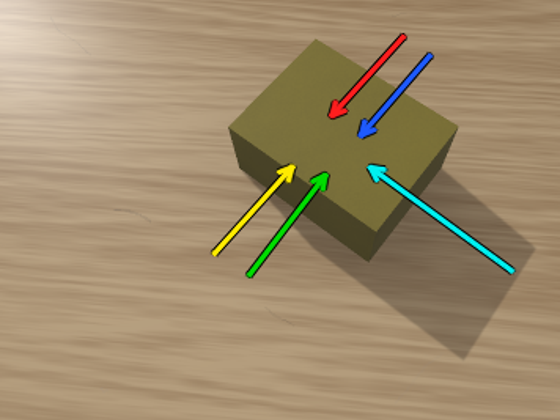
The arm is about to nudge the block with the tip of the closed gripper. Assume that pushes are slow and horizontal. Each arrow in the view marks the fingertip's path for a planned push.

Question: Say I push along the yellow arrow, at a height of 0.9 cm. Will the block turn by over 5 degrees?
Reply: Yes.
